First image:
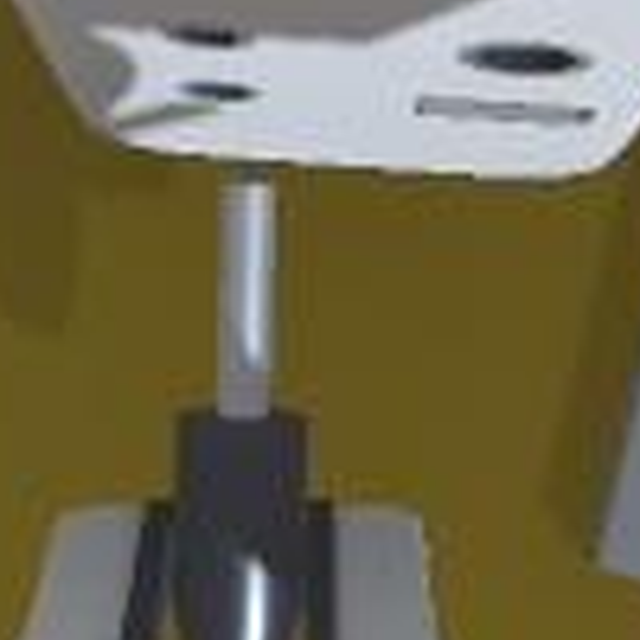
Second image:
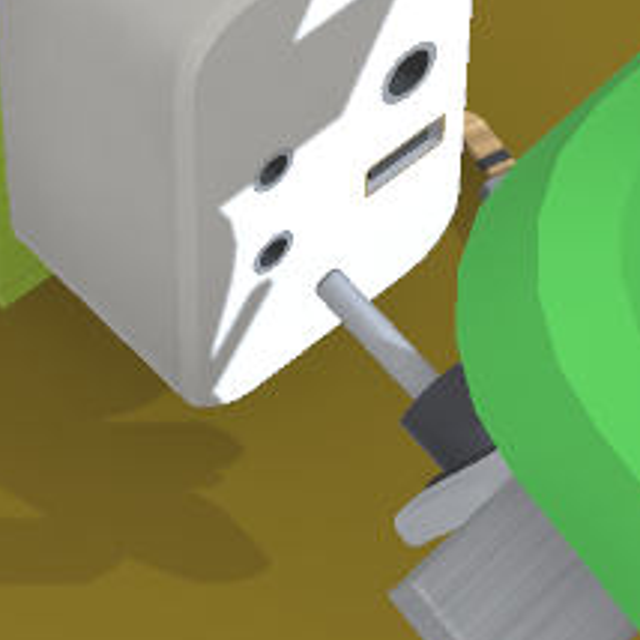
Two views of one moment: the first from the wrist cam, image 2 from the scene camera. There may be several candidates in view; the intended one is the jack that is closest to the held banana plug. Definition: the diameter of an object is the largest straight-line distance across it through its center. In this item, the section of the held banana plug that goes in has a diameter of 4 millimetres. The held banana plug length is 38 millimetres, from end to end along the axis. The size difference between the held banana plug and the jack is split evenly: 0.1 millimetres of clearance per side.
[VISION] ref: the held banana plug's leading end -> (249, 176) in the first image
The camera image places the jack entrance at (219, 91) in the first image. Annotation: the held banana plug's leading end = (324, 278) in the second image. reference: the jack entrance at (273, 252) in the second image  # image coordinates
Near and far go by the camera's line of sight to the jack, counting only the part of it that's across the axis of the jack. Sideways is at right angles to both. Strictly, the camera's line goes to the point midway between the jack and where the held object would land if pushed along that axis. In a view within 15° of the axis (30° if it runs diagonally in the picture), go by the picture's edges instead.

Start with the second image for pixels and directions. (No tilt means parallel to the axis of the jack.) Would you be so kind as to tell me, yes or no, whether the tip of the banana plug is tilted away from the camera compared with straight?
No
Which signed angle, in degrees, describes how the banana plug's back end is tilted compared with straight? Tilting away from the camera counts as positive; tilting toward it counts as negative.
+15°
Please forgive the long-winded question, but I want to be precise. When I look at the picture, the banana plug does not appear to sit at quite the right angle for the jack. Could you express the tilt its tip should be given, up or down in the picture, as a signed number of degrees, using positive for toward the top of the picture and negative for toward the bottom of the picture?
-5°
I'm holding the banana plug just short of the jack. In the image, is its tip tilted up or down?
Up
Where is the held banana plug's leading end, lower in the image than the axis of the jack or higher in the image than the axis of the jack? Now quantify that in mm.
higher, 1.8 mm
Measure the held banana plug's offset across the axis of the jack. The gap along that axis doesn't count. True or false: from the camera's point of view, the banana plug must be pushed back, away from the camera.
False
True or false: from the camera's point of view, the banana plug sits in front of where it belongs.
False
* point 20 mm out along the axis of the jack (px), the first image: (195, 362)
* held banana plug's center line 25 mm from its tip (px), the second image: (473, 438)
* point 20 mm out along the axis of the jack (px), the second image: (391, 360)
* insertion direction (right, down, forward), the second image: [-0.68, -0.51, 0.53]
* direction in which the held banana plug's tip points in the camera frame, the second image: [-0.68, -0.66, 0.31]
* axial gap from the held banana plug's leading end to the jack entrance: 6.0 mm
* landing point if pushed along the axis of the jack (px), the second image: (290, 246)
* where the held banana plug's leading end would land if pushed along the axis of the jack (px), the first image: (255, 97)
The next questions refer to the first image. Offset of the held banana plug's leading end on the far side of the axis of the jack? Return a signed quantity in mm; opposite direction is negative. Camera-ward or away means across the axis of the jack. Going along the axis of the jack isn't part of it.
1.1
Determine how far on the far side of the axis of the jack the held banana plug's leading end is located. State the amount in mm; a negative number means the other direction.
1.1
